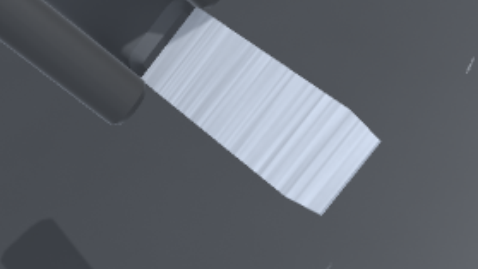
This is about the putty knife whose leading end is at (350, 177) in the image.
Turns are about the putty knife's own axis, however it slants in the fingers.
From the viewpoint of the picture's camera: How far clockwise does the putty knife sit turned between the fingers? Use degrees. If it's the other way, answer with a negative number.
0
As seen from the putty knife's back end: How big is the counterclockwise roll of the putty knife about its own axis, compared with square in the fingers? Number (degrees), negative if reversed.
0
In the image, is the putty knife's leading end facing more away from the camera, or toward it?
toward
